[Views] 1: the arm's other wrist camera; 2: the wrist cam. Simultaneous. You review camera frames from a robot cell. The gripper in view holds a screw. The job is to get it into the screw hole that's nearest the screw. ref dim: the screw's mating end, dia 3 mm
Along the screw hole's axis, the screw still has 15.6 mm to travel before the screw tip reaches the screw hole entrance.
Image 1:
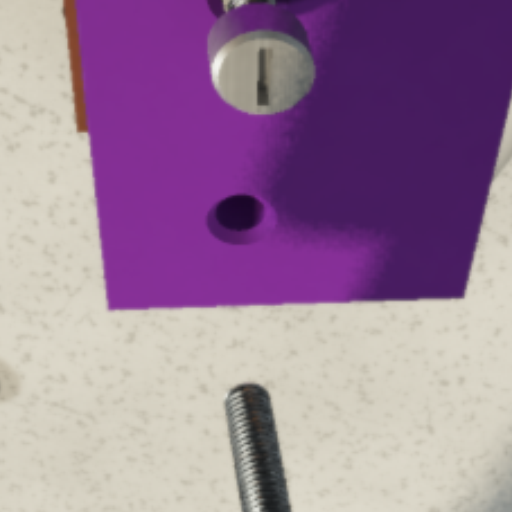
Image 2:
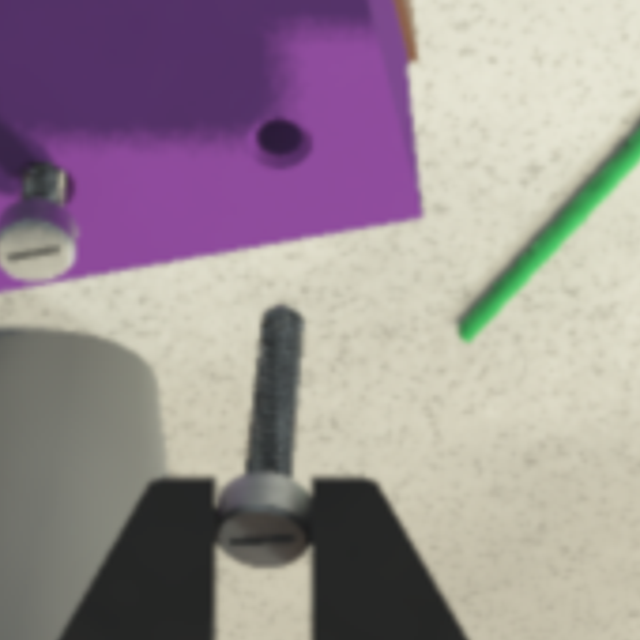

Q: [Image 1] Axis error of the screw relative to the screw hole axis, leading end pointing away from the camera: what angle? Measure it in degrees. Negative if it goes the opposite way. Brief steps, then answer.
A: If it were straight, the screw would be seen about 52° from end-on
It's seen about 48° from end-on
Its back end leans 52 - 48 = 4° towards the camera, so its leading end points away from the camera
So: 4
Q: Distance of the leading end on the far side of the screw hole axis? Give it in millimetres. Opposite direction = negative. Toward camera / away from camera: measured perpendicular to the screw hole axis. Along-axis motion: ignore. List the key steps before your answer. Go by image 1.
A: Image 1: leading end at (246,397), screw hole at (241,220)
Image 2: leading end at (283,319), screw hole at (279,143)
Let g be the gap along the axis, d the offset away from image 1's camera, and s the offset to the right in image 1
s ≈ -1.6 mm
In image 1 it looks 10.8 mm out along the axis: 0.71 g + 0.7 d + 0.01 s = 10.8
In image 2 it looks 0.1 mm across the axis (right is positive): 0.94 d - 0.34 s = 0.1
Solving: g = 15.7 mm, d = -0.5 mm
So: -0.5
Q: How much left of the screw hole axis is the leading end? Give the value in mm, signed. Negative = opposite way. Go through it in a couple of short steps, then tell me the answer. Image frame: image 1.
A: Leading end at (246,397), screw hole at (241,220)
Gap along the axis ≈ 15.6 mm
Pushed straight in, it lands at (217,217)
Its miss has a component of 23.7 px left
Scale that way ≈ 14.71 px/mm
Offset = 23.7 / 14.71 = 1.6 mm
So: 1.6
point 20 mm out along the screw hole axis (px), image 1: (282,454)
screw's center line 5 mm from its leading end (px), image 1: (257,457)
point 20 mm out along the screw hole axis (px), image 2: (281,351)
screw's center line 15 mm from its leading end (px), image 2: (265,509)
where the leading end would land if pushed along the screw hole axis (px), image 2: (281,161)
